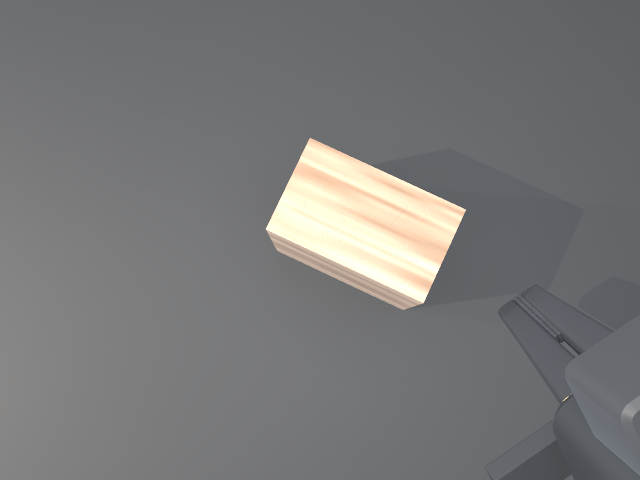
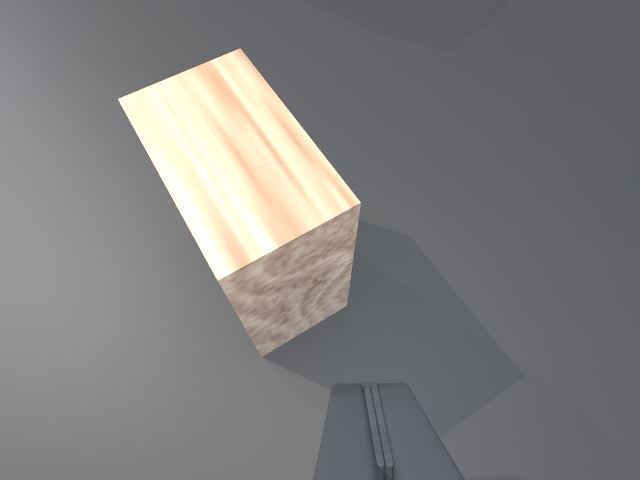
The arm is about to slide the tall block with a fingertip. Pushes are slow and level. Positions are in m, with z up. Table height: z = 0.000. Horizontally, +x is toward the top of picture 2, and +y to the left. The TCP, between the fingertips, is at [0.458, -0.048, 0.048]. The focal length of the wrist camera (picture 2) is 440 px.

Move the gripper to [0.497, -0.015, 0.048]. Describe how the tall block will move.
It slides, and turns clockwise by about 20° (seen from above).

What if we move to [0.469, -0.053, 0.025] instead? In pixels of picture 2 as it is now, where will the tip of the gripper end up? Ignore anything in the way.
[379, 363]

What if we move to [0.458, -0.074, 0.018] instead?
[456, 407]

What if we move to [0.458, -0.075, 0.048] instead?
[496, 390]
